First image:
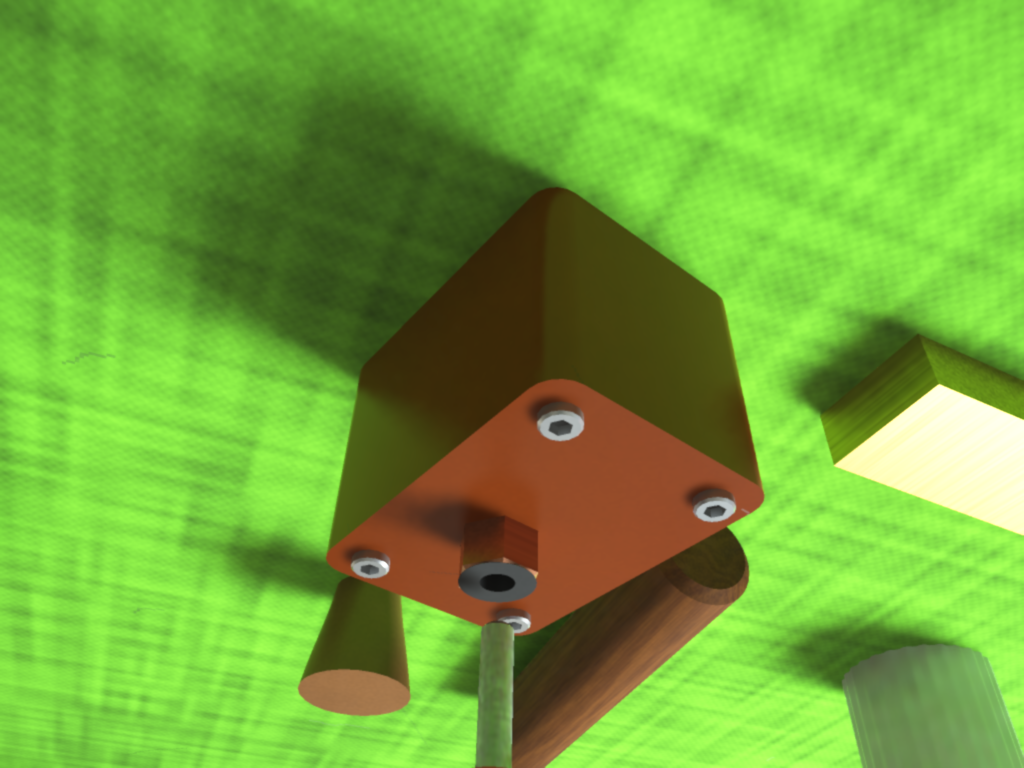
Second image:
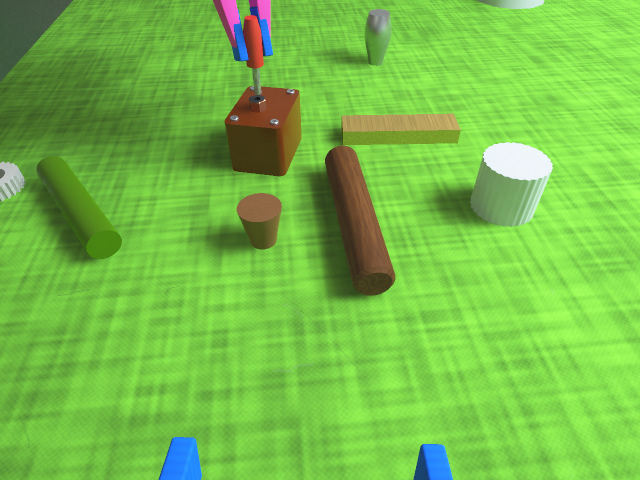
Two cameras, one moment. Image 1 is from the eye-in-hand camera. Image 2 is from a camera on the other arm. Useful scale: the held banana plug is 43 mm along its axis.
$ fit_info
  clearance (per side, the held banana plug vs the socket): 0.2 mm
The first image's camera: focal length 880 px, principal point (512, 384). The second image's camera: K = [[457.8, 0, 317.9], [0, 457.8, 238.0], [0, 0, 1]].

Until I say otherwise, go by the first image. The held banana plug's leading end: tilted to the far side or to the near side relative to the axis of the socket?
Near side
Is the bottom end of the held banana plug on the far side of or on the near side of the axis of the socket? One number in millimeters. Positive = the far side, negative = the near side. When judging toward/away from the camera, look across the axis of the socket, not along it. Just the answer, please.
3
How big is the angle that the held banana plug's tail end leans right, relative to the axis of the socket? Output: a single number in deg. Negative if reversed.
0
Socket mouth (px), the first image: (497, 582)
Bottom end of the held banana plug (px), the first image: (497, 625)
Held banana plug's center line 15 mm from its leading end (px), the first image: (493, 751)
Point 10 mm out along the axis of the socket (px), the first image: (494, 659)
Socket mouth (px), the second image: (256, 98)
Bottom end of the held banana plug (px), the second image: (258, 94)
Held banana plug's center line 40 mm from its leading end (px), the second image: (251, 23)
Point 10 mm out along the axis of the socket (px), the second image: (255, 82)
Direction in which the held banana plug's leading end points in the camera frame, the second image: [0.00, 0.69, 0.72]
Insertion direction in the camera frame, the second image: [0.01, 0.72, 0.69]
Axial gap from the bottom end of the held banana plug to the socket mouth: 4 mm
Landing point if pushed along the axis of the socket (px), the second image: (258, 100)
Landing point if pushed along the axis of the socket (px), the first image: (498, 594)
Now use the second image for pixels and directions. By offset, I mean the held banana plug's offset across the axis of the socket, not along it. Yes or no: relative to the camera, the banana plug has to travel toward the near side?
No
